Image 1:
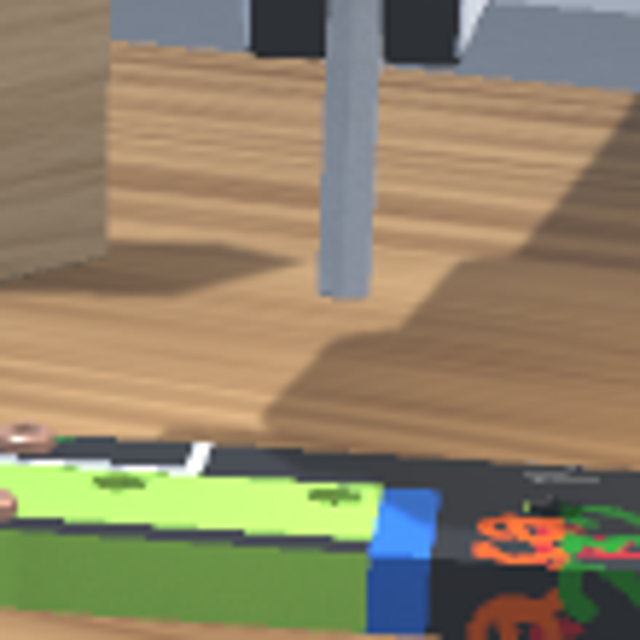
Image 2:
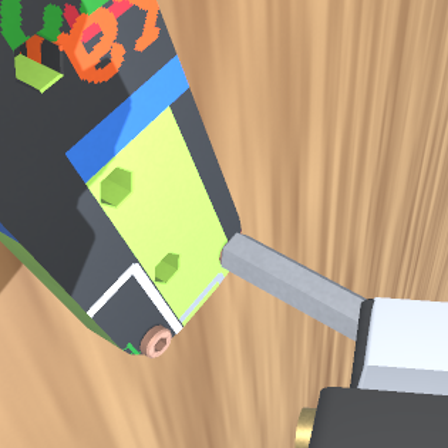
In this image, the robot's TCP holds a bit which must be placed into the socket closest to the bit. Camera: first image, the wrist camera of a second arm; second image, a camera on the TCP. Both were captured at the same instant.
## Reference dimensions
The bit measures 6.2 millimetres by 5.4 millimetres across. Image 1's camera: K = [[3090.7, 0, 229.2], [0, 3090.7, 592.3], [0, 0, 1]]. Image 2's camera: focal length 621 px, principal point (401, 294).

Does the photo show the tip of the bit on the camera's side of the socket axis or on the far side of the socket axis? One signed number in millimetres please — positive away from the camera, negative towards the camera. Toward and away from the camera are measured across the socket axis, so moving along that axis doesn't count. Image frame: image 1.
0
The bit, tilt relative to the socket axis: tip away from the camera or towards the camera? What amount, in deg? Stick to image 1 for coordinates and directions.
0 deg
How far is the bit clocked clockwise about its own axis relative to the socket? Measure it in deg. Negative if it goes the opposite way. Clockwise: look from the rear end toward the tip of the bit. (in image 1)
0
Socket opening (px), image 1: (334, 494)
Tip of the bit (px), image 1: (343, 293)
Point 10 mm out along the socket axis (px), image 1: (338, 405)
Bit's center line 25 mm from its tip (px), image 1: (353, 56)
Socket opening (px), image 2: (117, 188)
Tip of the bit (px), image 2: (232, 249)
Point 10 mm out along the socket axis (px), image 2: (167, 215)
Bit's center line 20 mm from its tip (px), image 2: (348, 312)
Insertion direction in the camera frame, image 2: [-0.86, -0.45, 0.25]
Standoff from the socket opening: 22 mm
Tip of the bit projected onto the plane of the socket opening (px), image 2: (118, 187)
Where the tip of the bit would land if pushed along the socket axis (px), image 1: (334, 494)
